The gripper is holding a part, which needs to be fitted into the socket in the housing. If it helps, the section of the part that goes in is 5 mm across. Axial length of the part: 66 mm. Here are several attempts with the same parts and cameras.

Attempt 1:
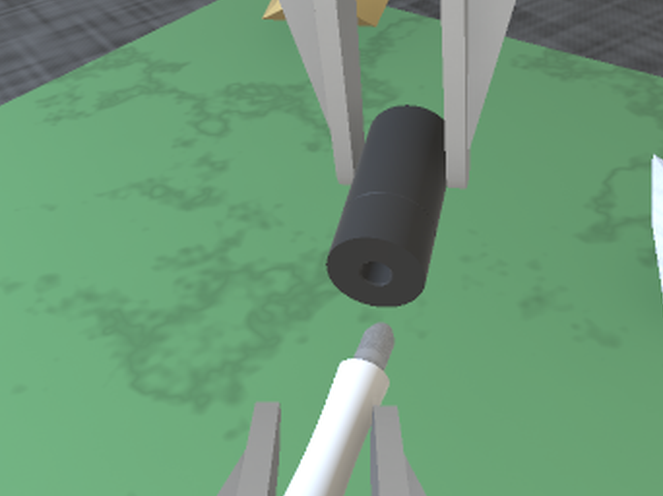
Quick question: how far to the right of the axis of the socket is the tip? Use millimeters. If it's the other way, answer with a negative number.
3.4
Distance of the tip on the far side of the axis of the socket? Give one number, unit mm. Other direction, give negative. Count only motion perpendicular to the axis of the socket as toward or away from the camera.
-1.3
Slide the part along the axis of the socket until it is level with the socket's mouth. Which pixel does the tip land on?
(397,273)

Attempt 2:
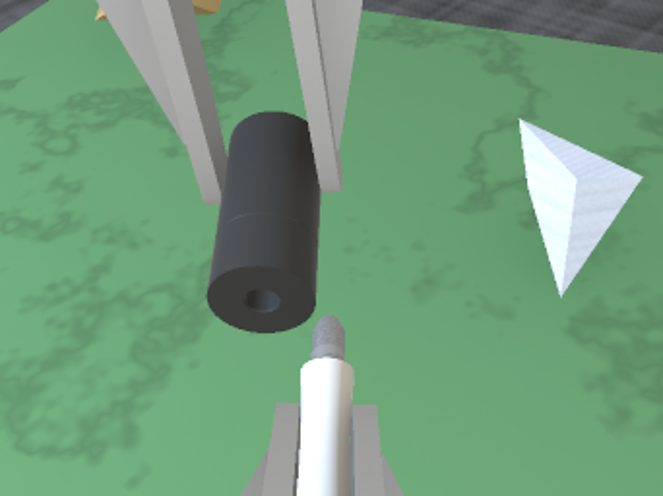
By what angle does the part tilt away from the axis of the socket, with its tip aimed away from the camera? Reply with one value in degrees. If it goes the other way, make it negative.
0
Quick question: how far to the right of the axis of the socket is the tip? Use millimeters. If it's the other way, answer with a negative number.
10.7
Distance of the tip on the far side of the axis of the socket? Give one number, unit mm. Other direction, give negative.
2.0
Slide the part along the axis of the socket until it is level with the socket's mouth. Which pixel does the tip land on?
(329,313)

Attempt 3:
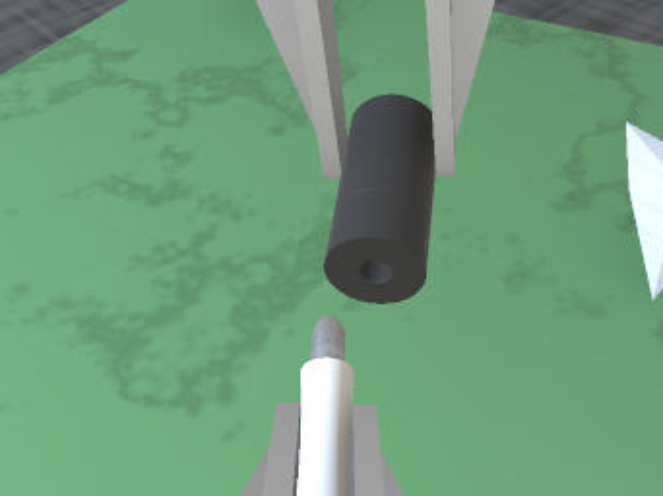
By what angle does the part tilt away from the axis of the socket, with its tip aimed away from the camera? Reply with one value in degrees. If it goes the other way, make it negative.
1
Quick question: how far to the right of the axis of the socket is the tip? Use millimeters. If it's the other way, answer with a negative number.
-6.0
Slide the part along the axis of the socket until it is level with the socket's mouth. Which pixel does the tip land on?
(338,267)

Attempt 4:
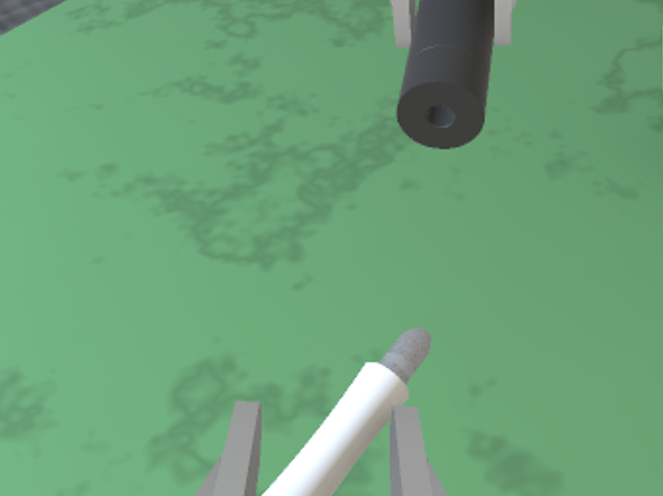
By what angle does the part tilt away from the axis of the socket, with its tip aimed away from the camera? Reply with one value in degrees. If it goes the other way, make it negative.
-6
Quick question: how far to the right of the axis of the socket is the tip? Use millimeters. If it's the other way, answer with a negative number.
2.7
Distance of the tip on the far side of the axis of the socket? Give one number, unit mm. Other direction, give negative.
-2.4
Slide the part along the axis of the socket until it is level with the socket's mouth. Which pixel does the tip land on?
(455,108)

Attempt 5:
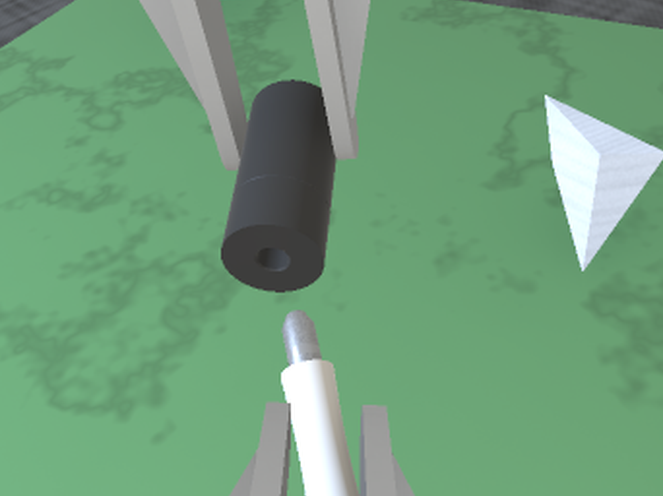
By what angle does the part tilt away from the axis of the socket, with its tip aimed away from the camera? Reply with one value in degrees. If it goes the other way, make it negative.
-7
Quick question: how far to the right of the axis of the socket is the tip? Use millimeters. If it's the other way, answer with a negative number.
4.8
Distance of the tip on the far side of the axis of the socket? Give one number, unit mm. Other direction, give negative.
-0.8
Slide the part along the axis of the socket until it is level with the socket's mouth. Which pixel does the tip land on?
(302,260)

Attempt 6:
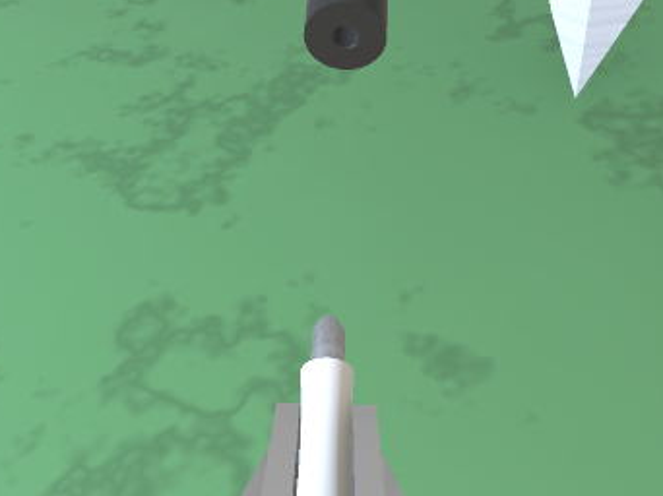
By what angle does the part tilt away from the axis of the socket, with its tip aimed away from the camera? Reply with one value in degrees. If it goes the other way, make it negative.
3
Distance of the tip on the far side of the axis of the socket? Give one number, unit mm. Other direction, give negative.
2.0
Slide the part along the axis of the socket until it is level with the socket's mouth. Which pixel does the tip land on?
(345,45)

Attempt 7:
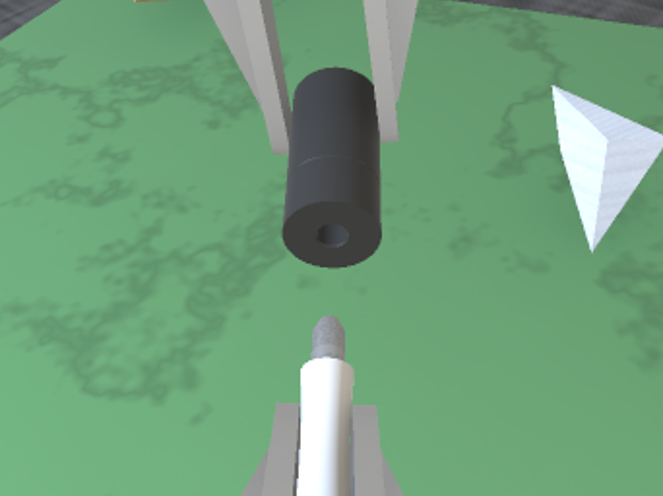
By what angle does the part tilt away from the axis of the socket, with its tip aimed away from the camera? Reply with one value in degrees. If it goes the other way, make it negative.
0
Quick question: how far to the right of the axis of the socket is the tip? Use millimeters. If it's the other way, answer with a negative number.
0.0
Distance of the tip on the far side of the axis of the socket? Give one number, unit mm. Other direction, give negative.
0.0
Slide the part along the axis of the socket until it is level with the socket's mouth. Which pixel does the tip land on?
(331,236)

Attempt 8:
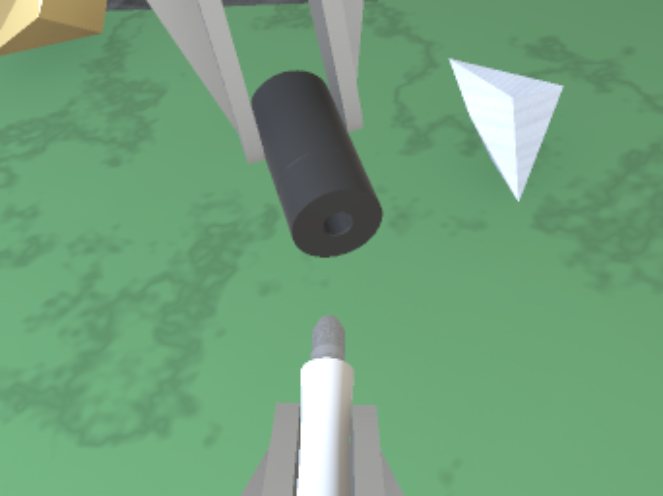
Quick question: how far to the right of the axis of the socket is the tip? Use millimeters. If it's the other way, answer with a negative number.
-6.9
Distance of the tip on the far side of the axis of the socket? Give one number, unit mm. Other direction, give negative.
-6.0
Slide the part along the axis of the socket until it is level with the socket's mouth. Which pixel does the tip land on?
(292,216)
